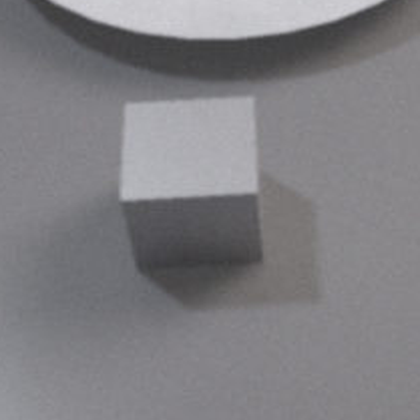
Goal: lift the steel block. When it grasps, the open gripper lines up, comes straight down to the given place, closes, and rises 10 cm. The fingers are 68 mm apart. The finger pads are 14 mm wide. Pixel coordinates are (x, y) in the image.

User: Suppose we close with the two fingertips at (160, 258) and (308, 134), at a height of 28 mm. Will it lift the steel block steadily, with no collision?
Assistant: No
